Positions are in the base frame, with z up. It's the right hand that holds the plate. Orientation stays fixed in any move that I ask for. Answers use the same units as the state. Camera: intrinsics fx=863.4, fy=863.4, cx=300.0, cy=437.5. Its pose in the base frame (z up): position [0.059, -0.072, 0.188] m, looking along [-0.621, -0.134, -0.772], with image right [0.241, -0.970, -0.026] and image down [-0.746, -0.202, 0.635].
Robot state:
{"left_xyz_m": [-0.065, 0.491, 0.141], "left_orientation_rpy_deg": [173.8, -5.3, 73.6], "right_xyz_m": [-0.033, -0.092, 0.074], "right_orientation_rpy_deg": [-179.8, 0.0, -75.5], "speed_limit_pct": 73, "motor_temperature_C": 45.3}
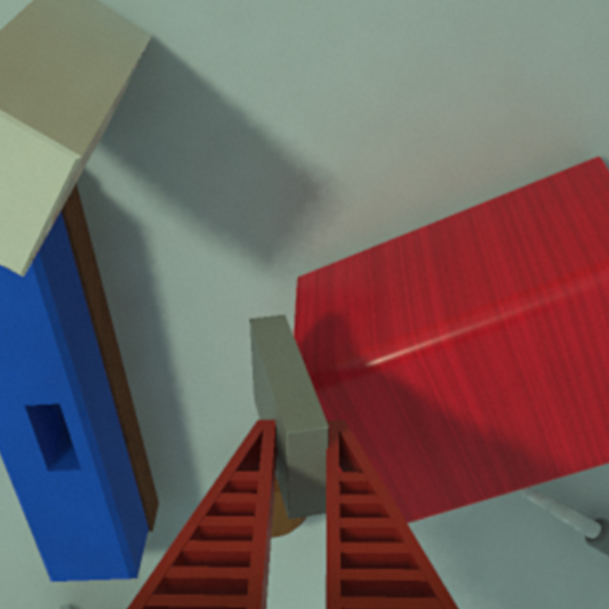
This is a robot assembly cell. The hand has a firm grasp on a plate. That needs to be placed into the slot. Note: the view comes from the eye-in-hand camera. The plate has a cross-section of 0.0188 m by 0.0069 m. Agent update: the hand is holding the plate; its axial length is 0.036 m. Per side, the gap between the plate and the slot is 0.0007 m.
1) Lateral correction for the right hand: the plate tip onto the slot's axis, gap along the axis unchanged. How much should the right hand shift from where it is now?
[-0.046, 0.043, 0.000]
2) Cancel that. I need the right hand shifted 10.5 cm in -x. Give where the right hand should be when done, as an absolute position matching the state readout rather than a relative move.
[-0.138, -0.092, 0.074]
